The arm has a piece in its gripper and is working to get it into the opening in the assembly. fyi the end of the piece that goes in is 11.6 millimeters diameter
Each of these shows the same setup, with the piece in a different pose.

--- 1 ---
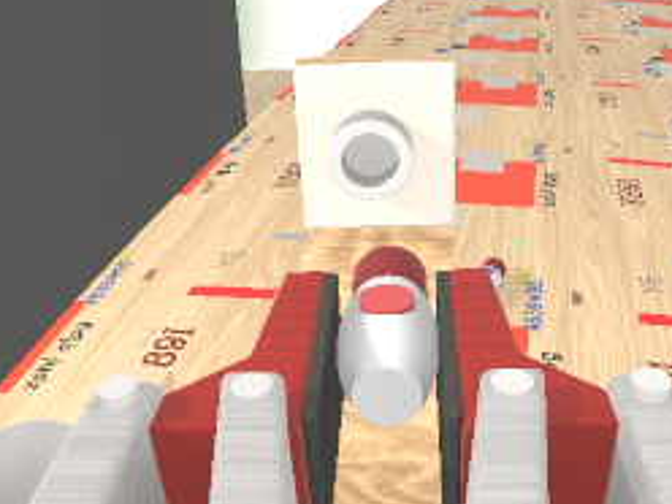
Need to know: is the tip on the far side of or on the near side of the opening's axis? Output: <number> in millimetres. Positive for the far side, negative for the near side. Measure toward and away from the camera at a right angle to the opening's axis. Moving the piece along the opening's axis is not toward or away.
0.8
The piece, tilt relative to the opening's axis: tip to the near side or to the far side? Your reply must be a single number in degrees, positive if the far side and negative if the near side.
0
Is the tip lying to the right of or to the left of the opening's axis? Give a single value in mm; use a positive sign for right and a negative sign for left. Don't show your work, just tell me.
4.9

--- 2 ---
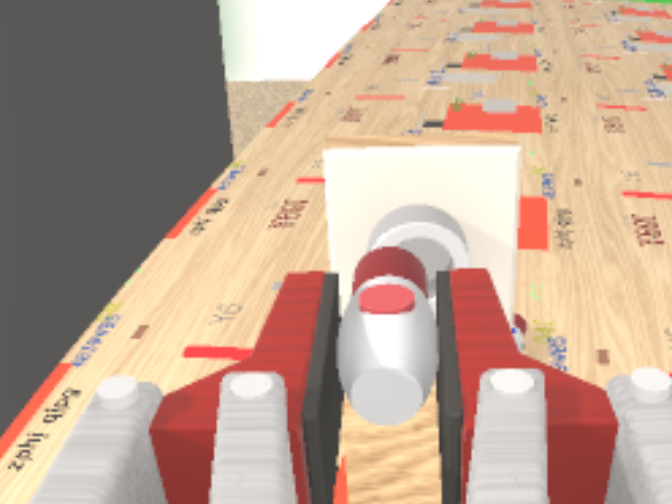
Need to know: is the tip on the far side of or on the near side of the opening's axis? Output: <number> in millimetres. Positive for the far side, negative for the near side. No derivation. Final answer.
-5.1
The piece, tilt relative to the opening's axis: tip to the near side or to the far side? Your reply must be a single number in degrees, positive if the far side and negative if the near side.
0
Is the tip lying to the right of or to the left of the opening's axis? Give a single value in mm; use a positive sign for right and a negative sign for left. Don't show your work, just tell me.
-4.9

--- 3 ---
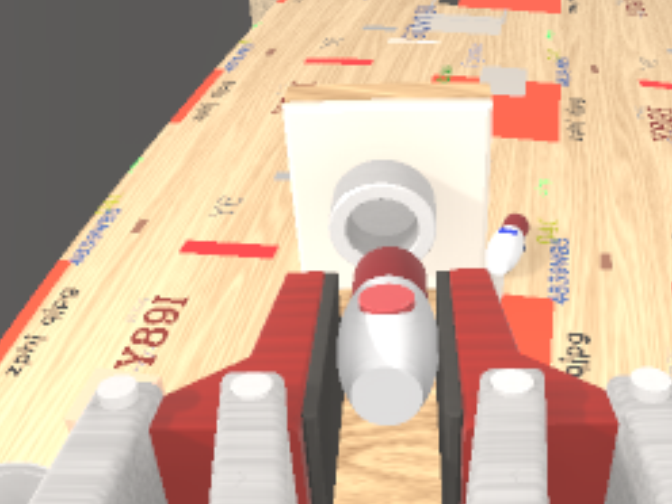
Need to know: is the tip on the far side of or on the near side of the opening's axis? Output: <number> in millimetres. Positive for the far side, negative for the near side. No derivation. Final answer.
1.4
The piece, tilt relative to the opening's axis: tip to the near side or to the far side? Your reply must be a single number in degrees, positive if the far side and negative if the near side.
10
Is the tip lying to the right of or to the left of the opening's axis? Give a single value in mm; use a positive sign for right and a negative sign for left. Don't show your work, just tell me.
1.6

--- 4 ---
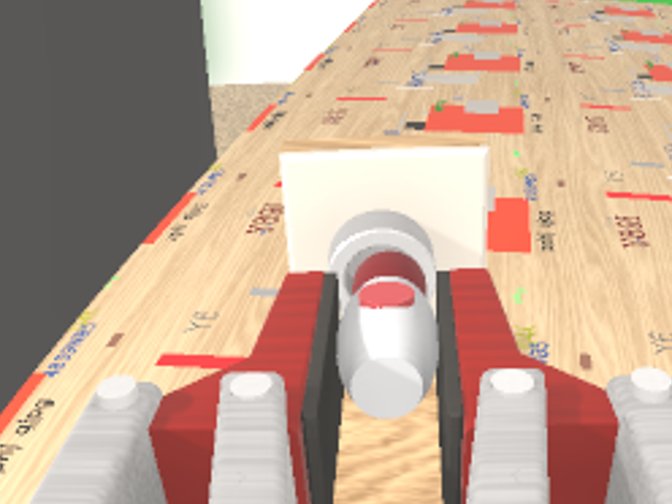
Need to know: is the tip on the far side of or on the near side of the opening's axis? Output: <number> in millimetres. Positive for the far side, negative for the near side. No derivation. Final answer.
-1.7
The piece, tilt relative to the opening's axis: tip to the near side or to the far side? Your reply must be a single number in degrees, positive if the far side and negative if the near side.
4
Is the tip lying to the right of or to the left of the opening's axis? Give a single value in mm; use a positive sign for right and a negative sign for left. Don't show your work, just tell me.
1.2

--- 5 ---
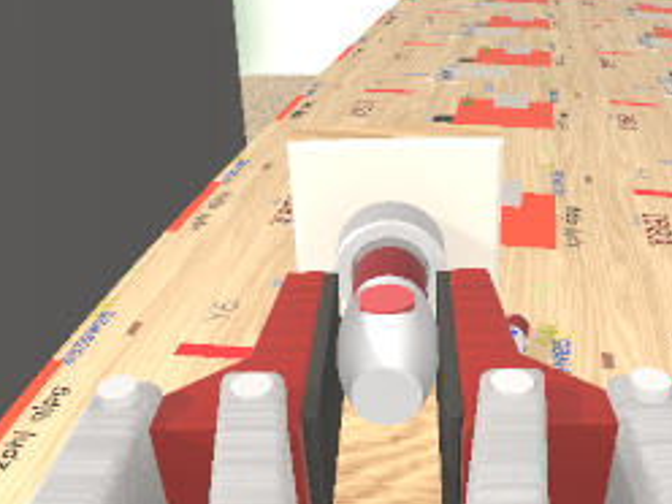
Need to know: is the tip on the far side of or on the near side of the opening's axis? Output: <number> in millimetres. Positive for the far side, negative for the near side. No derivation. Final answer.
-0.1
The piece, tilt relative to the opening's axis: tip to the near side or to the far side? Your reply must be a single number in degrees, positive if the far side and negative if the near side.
0
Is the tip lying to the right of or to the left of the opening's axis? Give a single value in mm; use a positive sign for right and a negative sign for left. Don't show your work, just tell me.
0.0

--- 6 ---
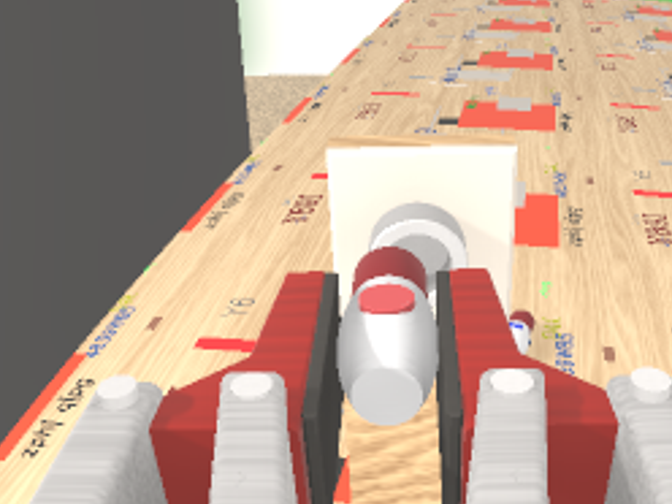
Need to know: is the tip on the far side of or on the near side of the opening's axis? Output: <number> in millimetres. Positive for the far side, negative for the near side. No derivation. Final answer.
-6.8
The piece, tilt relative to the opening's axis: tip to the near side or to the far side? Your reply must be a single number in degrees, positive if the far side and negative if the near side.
0
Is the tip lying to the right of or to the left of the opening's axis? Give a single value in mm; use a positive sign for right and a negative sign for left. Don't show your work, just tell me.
-4.7

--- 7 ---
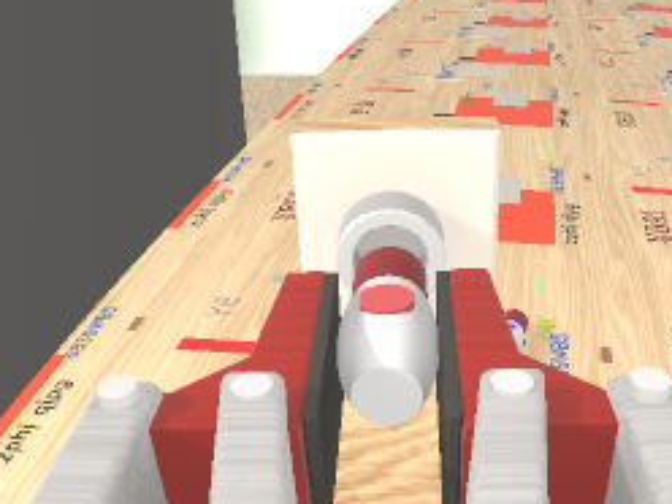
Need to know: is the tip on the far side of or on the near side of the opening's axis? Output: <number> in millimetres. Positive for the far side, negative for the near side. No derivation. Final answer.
0.0
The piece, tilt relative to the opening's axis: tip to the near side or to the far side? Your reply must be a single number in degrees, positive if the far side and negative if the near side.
0
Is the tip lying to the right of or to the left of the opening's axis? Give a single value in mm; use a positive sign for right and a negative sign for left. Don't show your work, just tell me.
0.0

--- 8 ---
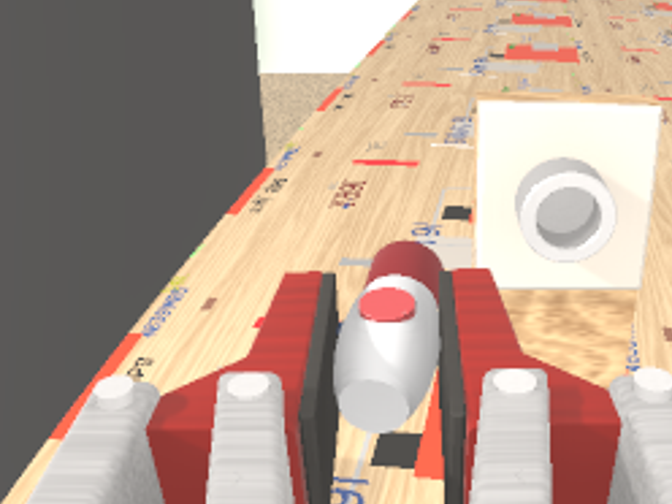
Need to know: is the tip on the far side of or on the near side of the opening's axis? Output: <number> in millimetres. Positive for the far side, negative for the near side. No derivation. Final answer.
-7.7
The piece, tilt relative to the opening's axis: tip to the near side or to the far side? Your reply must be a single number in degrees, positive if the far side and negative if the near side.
-4
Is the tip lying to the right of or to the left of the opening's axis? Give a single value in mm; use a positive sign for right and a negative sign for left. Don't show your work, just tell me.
-28.6
